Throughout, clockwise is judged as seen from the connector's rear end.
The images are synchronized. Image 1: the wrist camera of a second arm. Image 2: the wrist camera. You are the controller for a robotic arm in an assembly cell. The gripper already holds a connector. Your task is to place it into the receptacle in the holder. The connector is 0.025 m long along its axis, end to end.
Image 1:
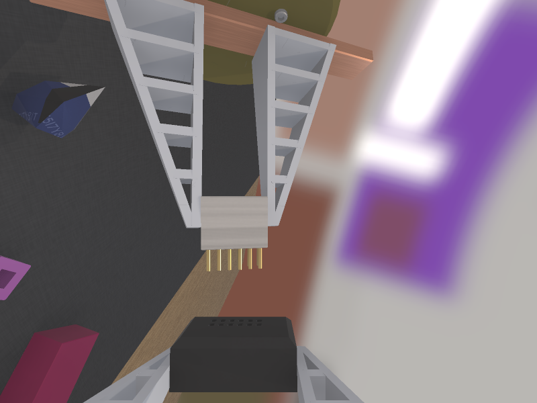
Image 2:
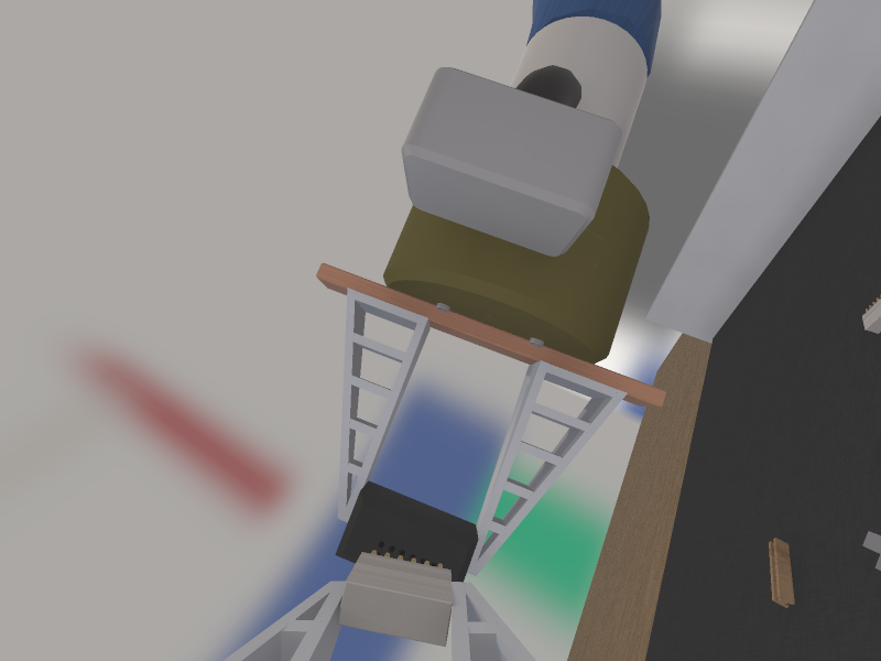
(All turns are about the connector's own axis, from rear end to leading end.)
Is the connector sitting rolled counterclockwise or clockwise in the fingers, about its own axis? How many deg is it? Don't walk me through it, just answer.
10° clockwise
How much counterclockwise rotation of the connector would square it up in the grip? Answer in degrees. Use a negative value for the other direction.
10
